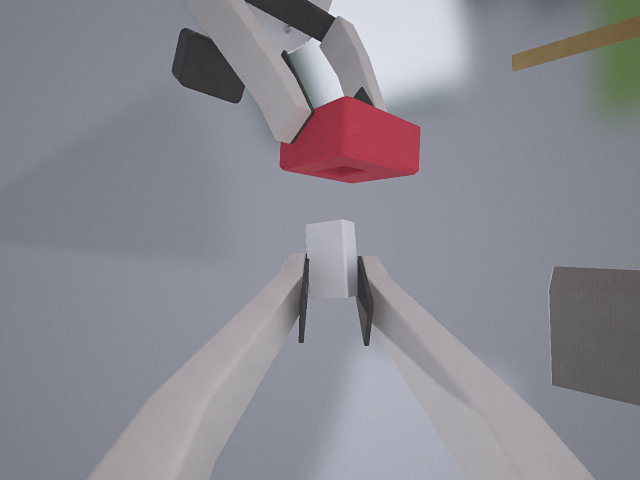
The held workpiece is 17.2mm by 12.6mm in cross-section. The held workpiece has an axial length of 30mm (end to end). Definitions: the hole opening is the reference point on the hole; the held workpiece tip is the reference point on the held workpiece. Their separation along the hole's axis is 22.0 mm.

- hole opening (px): [341, 172]
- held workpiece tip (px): [329, 223]
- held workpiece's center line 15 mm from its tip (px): [332, 260]
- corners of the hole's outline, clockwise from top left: [314, 172], [344, 166], [368, 171], [338, 177]
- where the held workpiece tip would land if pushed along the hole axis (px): [332, 170]
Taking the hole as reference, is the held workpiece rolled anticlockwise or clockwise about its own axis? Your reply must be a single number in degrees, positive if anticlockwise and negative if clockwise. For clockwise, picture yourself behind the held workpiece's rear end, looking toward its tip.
-22
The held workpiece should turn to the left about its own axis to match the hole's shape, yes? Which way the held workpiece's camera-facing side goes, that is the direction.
yes
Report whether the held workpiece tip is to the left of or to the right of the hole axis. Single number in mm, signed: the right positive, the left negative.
-3.8
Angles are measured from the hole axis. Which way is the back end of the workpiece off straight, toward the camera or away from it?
Toward the camera, by 6°.
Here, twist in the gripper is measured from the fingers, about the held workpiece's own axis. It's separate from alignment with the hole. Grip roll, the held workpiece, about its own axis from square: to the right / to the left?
left
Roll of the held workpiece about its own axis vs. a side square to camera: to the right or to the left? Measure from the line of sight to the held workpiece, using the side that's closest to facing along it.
left
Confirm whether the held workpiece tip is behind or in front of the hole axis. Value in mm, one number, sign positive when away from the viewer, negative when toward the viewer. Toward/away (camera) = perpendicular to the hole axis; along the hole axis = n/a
-2.4
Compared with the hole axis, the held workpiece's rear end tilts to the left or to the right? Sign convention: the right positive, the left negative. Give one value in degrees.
6
